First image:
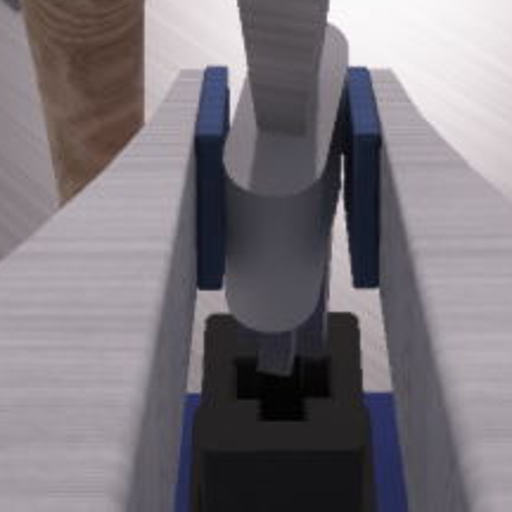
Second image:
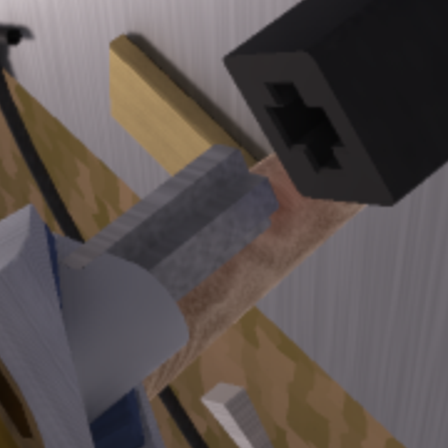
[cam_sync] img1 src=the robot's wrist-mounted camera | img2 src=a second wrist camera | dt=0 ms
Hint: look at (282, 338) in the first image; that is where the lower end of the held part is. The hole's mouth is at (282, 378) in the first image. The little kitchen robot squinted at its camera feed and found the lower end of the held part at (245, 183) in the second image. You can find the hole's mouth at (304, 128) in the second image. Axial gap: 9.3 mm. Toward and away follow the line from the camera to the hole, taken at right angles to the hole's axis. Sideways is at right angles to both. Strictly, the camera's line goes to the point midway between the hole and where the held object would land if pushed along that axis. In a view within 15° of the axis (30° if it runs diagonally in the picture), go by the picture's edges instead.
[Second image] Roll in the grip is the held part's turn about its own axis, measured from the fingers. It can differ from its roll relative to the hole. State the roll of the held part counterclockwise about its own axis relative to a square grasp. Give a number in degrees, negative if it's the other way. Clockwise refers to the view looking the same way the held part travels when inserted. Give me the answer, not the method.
-11.4
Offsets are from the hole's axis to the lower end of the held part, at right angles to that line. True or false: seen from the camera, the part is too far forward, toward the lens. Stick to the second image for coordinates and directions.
True
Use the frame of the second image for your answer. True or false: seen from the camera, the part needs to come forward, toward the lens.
False
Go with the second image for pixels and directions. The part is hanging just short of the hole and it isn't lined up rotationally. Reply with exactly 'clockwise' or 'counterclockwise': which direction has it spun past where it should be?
clockwise
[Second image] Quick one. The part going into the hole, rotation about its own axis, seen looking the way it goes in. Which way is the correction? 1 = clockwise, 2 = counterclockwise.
2
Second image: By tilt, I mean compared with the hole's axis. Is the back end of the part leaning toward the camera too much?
Yes
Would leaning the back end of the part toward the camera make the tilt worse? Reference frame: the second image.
Yes
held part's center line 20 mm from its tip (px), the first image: (285, 217)
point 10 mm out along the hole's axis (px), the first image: (282, 318)
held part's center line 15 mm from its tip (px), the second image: (129, 273)
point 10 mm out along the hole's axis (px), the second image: (230, 185)
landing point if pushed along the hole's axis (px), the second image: (315, 129)
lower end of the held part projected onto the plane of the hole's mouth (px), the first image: (282, 393)
